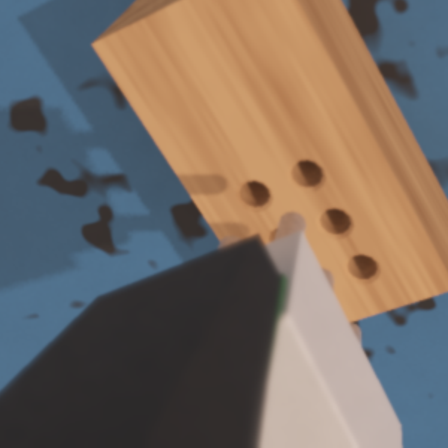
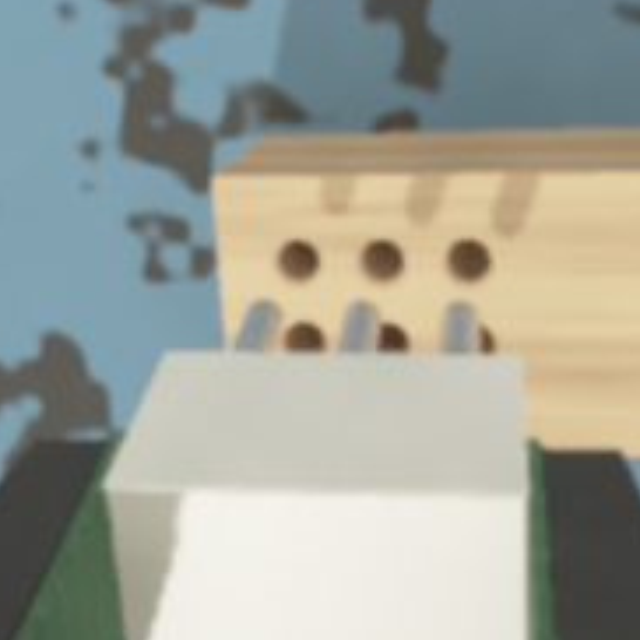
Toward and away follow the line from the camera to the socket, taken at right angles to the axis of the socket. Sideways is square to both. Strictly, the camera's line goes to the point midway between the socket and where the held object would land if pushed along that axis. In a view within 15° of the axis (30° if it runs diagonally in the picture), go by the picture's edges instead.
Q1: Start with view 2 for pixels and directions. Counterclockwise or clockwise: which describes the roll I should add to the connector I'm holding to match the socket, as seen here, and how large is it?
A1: Counterclockwise, 2°.
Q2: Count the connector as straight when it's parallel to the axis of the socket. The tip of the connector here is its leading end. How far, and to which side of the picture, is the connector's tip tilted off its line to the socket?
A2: 8° to the left
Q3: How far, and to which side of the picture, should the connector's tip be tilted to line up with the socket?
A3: 8° to the right
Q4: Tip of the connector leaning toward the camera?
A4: Yes
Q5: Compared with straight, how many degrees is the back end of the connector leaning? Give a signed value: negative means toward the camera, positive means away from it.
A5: +5°
